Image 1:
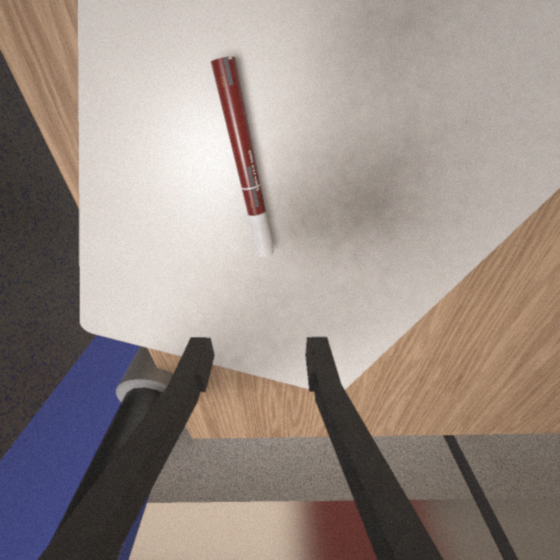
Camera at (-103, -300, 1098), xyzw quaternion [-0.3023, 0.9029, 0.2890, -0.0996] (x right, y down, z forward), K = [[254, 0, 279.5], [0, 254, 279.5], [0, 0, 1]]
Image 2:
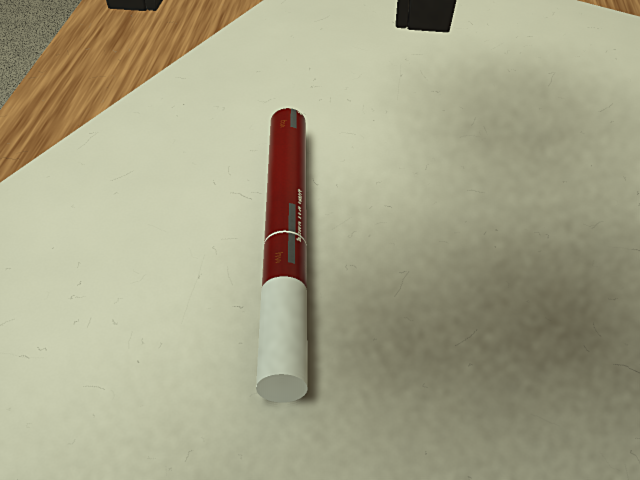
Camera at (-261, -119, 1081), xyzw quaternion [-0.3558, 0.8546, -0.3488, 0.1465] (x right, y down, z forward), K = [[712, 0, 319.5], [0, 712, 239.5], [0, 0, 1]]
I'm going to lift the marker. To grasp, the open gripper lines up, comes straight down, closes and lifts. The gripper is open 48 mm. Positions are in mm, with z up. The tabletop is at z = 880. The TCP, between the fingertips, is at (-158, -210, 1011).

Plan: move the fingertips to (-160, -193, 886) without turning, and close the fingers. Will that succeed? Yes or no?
Yes

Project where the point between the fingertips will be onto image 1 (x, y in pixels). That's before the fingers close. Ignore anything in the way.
(259, 252)

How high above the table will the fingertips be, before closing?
6 mm
